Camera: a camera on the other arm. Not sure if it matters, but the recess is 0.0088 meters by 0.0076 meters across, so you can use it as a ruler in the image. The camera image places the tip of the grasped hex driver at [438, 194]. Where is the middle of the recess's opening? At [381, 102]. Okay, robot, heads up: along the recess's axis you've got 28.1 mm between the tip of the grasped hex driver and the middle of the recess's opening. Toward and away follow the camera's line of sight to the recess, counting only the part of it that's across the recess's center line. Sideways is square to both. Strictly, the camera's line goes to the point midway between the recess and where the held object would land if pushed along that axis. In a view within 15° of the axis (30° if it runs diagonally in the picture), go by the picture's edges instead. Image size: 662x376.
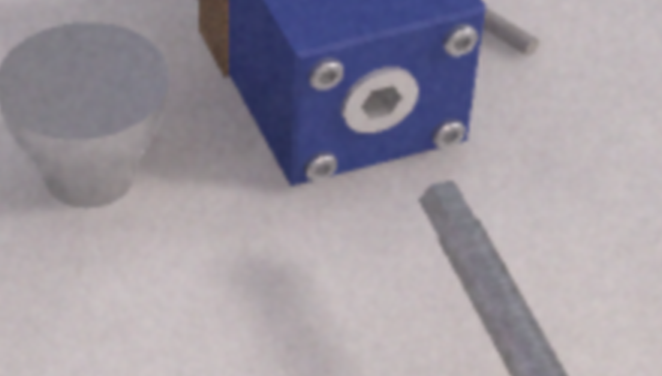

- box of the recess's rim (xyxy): [361, 86, 401, 119]
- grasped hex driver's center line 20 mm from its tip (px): [482, 274]
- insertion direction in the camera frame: [-0.26, -0.68, 0.68]
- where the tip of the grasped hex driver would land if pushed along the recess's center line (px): [375, 94]
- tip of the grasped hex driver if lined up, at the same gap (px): [444, 202]
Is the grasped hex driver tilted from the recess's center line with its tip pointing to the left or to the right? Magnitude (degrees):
right, 3 deg
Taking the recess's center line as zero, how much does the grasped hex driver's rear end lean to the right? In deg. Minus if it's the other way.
-3
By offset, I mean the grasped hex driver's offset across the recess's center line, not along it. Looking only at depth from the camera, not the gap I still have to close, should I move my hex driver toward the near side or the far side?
Toward the far side.
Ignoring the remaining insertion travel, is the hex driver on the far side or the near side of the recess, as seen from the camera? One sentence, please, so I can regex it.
It is on the near side.
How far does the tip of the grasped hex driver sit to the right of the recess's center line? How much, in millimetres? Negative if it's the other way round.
0
